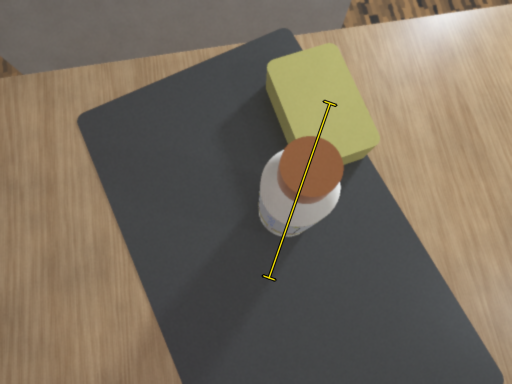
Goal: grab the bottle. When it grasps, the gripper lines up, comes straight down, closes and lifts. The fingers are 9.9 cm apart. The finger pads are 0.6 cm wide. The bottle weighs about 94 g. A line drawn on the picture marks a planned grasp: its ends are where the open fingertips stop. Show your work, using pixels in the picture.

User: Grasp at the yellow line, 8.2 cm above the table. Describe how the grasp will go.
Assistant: Open fingertips: (269, 277) and (329, 103)
Way in: clear.
The fingers overlap it by 2.6 cm from their tips.
Width at the pads: 3.5 cm
Once gripped, the pads press on it about 30° from head-on.
Weight: about 94 g
Center of mass: (293, 195), 0.1 cm horizontally from the middle of where it's gripped
The pads can hold that.
Answer: It's held firmly, and lifts cleanly.
